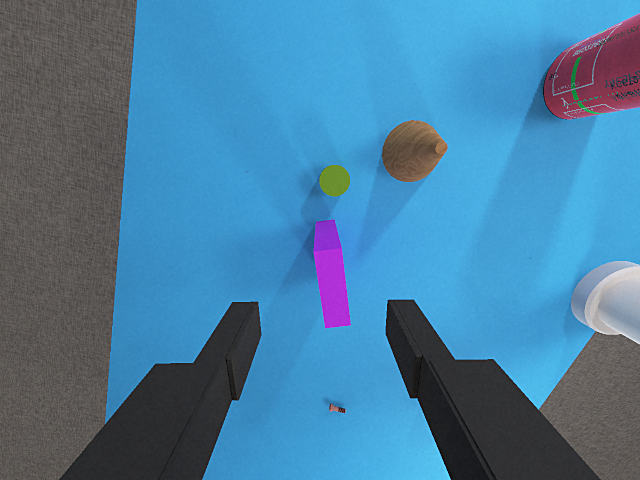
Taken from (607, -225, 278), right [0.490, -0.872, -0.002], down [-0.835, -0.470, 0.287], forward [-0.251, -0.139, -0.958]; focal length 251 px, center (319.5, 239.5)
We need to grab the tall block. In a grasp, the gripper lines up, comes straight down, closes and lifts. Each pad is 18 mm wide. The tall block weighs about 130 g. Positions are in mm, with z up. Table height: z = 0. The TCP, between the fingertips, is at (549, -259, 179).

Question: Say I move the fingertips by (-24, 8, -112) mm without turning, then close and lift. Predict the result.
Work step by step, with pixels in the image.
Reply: Open fingertips: (269, 261) and (332, 260)
Their height above the table: 67 mm
Way in: a finger hits the tall block at (337, 267).
Answer: A finger hits the tall block on the way in.

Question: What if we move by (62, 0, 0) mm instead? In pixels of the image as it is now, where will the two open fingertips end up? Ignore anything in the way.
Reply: (329, 199) and (475, 196)

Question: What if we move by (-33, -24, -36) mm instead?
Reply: (285, 340) and (374, 338)
